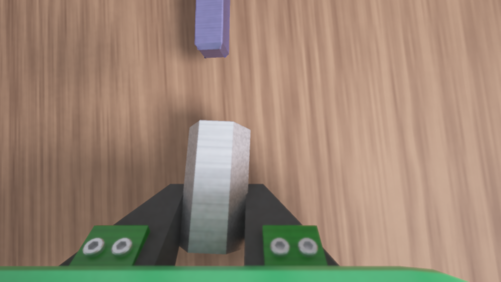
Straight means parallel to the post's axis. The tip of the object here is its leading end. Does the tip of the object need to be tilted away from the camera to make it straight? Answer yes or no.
no

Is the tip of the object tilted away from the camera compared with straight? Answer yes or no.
yes

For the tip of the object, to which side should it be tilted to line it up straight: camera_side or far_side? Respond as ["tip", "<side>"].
["tip", "camera_side"]

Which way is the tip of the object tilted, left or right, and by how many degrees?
Right, 3 degrees

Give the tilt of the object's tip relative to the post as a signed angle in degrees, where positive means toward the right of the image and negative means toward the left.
+3°

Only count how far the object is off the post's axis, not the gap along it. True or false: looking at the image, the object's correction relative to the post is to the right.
False

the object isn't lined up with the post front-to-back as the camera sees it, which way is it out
forward, toward the camera

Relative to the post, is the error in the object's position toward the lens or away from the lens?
Toward the lens

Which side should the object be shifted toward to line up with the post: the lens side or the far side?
the far side
